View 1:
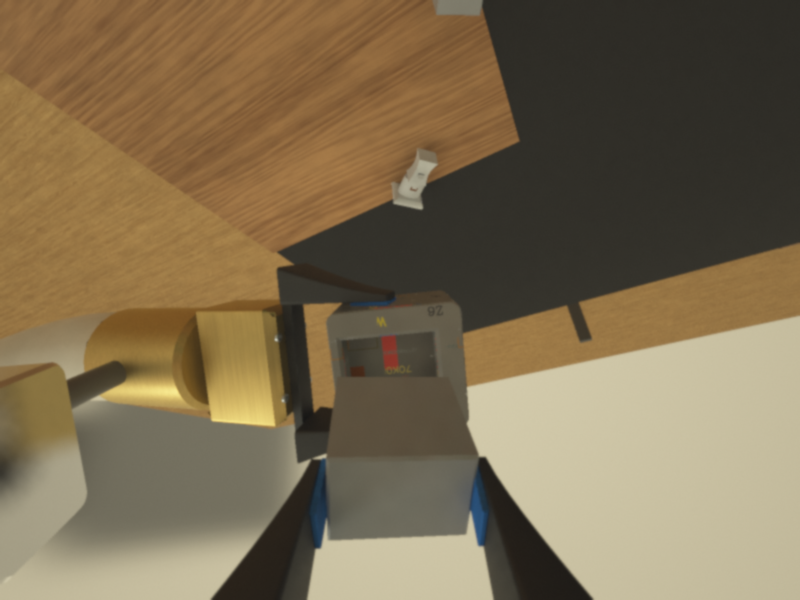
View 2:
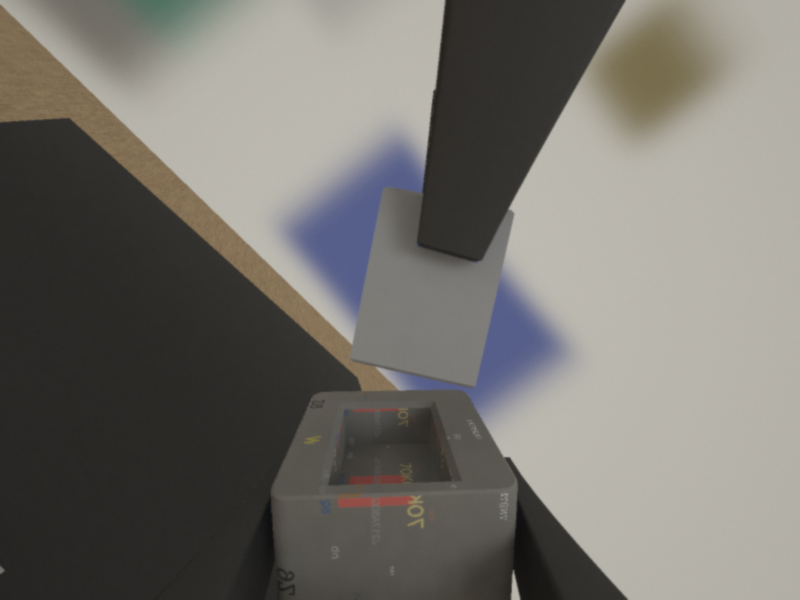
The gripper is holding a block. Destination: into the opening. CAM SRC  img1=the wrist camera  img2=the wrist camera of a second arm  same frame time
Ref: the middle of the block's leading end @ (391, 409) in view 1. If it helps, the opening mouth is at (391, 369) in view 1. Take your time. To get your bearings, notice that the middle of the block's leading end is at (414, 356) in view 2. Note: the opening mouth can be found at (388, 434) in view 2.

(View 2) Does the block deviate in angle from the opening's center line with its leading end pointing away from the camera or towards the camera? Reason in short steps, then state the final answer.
If it were straight, the block would be seen about 72° from end-on
It's seen about 77° from end-on
Its rear end leans 77 - 72 = 5° away from the camera, so its leading end points towards the camera
Answer: towards

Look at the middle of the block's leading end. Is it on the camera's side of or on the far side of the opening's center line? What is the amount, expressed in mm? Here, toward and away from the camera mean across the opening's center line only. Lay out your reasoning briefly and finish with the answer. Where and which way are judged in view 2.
View 2: leading end at (414, 356), opening at (388, 434)
View 1: leading end at (391, 409), opening at (391, 369)
Let g be the gap along the axis, d the offset away from view 2's camera, and s the offset to the right in view 2
s ≈ 8.3 mm
In view 2 it looks 22.7 mm out along the axis: 0.88 g + 0.48 d - 0.02 s = 22.7
In view 1 it looks 1.0 mm across the axis (right is positive): 1.0 d + 0.1 s = 1.0
Solving: g = 25.9 mm, d = 0.2 mm
Answer: 0.2 mm to the far side

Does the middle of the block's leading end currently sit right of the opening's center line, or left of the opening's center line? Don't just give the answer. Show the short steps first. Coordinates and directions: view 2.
Leading end at (414, 356), opening at (388, 434)
Gap along the axis ≈ 26.0 mm
Pushed straight in, it lands at (414, 433)
Its miss has a component of 25.5 px right
Scale that way ≈ 3.08 px/mm
Offset = 25.5 / 3.08 = 8.3 mm
Answer: right

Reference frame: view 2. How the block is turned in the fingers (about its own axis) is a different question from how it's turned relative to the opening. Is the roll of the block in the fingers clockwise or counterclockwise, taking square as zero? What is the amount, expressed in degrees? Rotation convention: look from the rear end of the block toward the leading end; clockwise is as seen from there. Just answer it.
4 degrees clockwise

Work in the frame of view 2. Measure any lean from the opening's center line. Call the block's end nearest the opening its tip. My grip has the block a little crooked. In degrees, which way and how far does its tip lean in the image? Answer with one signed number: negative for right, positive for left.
12°

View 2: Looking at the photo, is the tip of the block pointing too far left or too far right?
It's pointing too far left.

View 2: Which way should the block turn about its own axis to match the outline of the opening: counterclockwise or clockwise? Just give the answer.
counterclockwise

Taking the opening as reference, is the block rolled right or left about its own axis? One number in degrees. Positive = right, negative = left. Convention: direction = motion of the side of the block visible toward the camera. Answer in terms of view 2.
-8
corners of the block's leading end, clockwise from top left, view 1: (339, 377), (445, 377), (438, 438), (339, 439)
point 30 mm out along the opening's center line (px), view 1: (390, 394)
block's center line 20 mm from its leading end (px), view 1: (395, 442)
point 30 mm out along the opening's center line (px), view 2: (388, 344)
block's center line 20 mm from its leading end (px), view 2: (427, 294)
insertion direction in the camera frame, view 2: [0.00, 0.99, 0.15]
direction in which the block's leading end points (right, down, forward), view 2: [-0.20, 0.98, 0.08]
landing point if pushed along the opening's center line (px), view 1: (392, 386)
